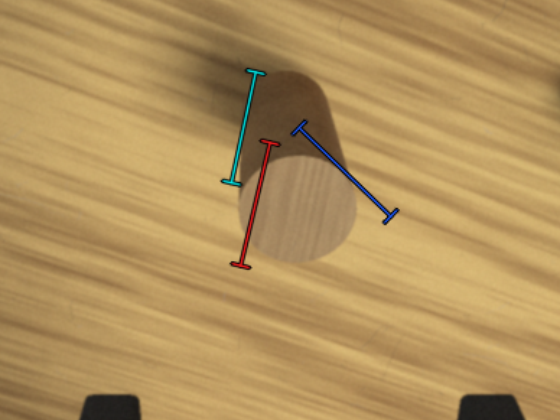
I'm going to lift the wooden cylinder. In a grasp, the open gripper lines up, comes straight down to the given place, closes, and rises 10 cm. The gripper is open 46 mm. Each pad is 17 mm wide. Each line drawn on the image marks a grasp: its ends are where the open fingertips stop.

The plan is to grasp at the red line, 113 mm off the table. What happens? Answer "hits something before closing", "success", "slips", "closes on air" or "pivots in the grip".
closes on air
